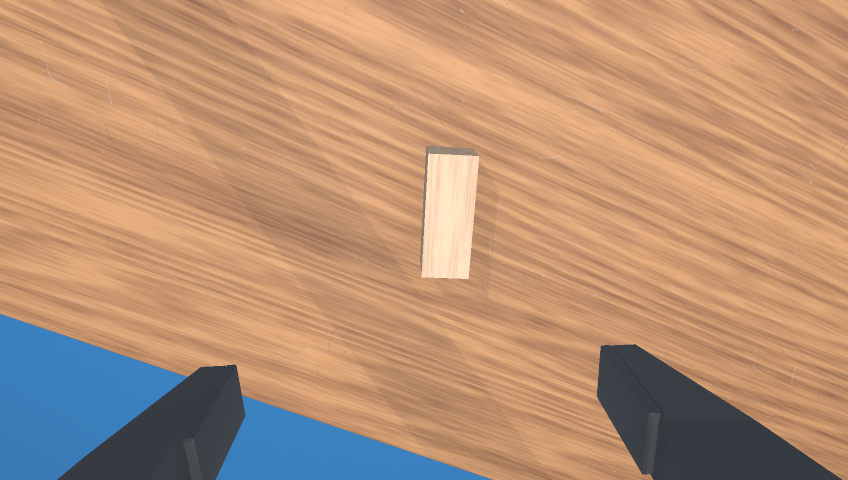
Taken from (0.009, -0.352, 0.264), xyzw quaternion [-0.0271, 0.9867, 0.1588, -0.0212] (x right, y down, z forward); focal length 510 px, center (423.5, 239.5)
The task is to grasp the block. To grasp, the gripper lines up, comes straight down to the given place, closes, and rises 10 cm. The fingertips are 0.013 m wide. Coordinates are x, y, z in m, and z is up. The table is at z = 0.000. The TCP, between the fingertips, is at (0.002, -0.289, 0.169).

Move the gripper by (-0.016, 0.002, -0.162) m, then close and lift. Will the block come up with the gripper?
Yes.

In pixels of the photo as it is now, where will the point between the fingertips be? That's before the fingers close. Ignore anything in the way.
(443, 206)

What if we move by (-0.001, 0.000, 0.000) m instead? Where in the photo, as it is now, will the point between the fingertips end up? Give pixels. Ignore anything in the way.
(423, 380)

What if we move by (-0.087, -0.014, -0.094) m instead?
(638, 217)

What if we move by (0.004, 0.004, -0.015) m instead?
(404, 358)
